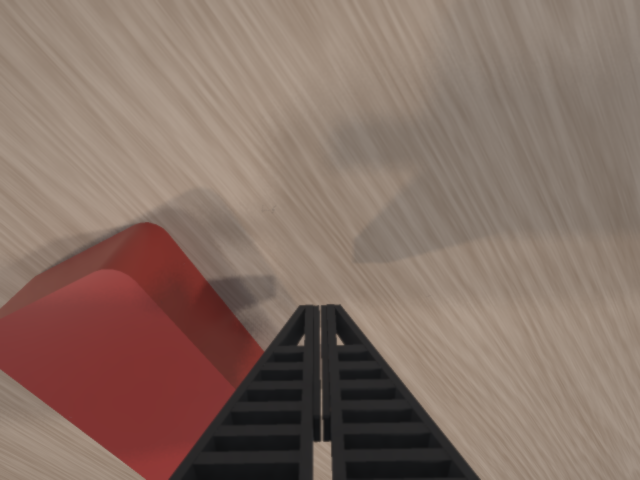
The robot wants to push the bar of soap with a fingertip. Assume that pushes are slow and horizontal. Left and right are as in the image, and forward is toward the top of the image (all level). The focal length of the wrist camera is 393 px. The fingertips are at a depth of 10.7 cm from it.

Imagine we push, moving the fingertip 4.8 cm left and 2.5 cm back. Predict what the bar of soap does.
It slides along with almost no turn.

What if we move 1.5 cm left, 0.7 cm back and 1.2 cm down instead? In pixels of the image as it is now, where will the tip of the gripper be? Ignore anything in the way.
(269, 308)

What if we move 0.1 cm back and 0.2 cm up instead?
(320, 323)

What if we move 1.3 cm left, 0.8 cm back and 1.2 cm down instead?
(278, 309)

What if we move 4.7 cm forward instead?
(320, 147)

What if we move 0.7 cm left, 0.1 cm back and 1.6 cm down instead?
(296, 284)

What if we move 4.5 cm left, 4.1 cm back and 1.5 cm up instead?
(166, 460)

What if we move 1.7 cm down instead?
(319, 279)
